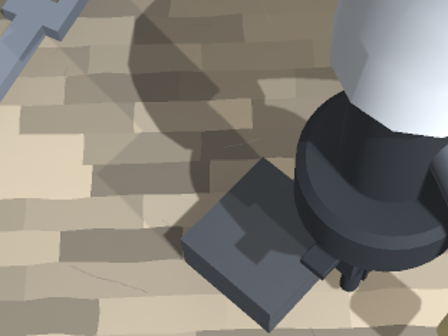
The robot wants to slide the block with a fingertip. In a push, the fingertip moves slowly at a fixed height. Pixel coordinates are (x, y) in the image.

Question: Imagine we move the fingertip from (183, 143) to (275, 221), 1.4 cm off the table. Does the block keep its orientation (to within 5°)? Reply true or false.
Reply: false
